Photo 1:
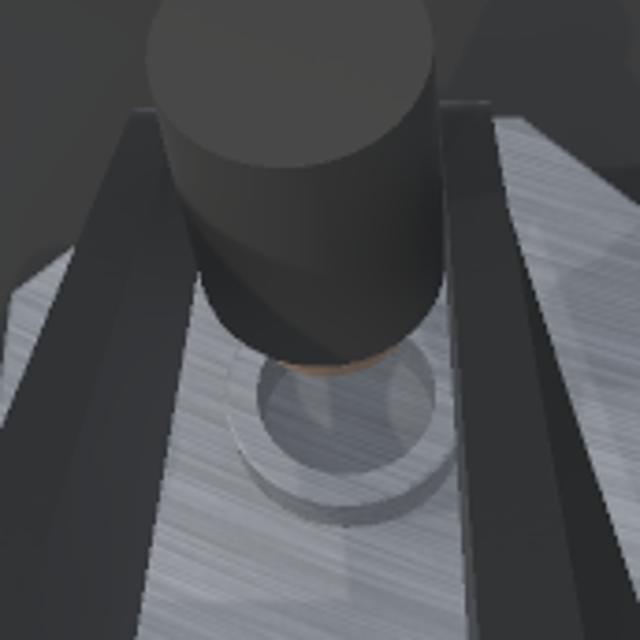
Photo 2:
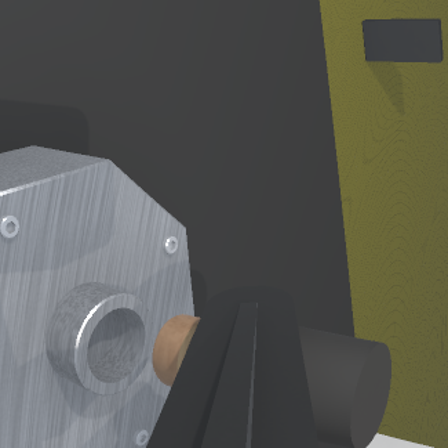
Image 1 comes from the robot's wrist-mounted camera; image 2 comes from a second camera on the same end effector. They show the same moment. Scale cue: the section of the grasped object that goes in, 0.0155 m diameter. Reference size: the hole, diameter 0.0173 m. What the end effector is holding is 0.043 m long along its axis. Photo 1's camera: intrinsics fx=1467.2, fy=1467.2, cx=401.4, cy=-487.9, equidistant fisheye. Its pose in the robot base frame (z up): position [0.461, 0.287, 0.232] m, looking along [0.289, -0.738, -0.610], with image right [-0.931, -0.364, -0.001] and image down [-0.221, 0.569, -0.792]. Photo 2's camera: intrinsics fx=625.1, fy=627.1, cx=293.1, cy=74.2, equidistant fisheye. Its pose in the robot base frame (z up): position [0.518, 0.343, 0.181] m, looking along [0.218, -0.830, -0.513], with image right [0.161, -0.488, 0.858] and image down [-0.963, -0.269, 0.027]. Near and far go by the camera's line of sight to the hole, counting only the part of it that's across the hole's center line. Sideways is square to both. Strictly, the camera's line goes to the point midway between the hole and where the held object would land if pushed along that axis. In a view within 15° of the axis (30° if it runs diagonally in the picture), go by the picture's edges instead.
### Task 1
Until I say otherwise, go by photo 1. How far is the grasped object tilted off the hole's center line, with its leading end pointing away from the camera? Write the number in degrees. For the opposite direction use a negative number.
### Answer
-3.6
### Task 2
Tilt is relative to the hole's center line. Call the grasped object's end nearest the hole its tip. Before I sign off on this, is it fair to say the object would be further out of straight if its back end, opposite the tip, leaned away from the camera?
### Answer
Yes
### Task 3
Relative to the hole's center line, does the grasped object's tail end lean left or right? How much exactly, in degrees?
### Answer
1.2° left
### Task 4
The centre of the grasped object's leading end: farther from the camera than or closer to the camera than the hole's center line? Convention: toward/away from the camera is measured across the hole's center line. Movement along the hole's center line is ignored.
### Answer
Farther
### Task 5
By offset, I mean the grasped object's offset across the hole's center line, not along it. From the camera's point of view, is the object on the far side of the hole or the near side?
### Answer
The far side
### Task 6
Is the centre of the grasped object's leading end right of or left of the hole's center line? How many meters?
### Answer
0.0005 m left
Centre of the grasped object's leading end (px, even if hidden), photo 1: (330, 304)
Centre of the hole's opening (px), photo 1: (346, 393)
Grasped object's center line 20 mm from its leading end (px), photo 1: (313, 203)
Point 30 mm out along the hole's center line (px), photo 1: (333, 281)
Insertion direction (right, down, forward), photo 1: [0.00, 0.79, 0.61]
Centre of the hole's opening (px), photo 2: (117, 346)
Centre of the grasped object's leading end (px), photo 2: (175, 349)
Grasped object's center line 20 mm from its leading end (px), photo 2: (259, 372)
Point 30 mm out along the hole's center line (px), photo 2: (231, 390)
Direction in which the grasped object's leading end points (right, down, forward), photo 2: [-0.89, 0.01, 0.46]
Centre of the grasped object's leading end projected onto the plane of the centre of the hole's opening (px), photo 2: (132, 333)
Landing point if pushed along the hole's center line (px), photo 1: (335, 348)
